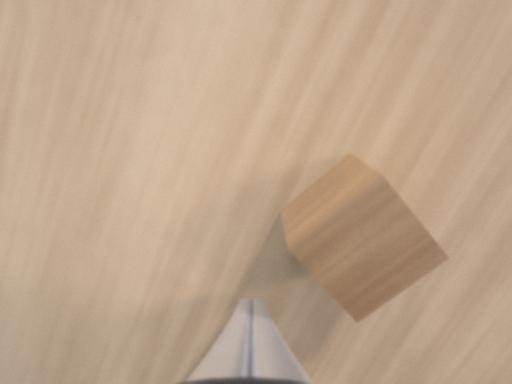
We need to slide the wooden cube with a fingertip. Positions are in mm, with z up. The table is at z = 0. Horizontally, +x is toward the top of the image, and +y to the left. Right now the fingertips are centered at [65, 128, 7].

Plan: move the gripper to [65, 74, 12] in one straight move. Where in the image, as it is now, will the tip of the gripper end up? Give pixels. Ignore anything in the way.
[419, 310]

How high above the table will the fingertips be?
12 mm

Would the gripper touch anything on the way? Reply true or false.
false
